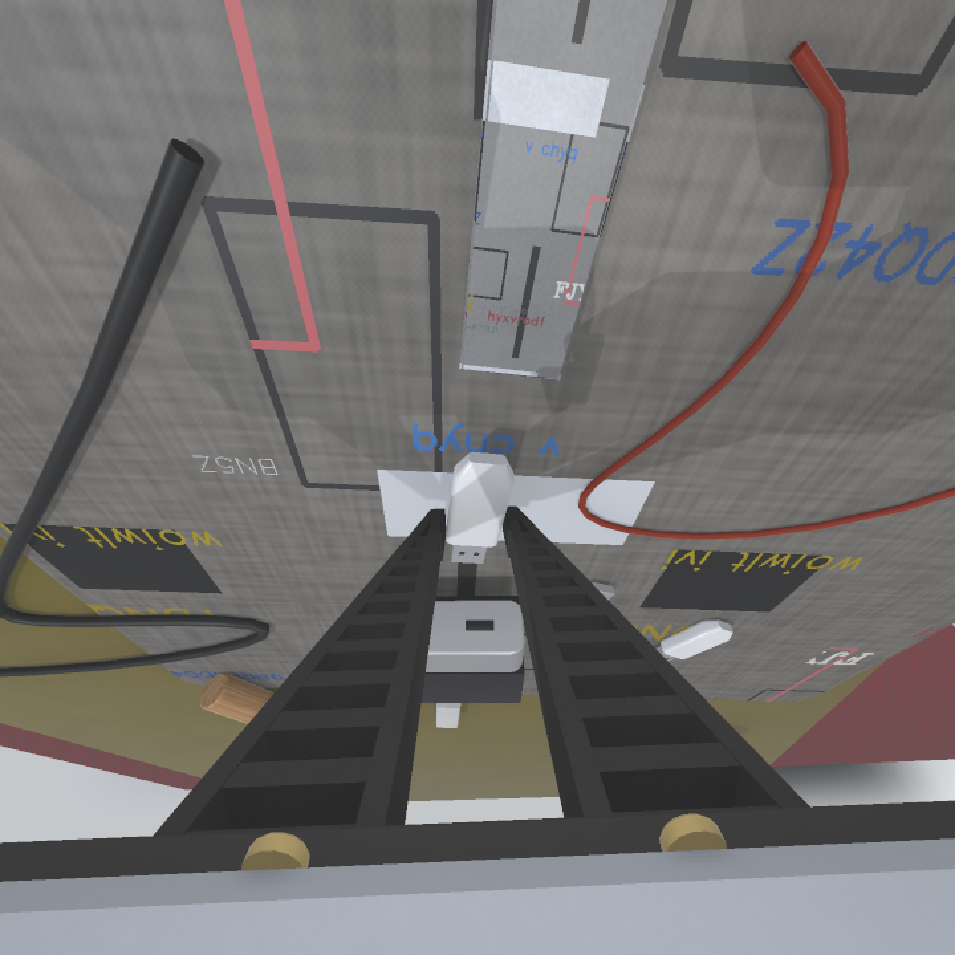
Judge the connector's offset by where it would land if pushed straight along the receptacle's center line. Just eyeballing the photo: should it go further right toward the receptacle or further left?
It should go further right.

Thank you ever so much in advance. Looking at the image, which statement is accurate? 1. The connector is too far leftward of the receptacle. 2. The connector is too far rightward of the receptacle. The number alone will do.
1

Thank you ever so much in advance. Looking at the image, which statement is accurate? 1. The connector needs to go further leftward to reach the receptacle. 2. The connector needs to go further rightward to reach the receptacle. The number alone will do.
2

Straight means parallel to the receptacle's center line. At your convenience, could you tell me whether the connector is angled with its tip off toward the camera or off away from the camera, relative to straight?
Toward

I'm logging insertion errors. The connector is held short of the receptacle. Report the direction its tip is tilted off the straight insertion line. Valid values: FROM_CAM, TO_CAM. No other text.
TO_CAM

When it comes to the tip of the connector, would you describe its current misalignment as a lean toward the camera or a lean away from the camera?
Toward

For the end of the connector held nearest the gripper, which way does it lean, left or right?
right

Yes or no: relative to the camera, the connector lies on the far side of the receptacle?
Yes

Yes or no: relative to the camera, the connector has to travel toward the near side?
Yes

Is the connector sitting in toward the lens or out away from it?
out
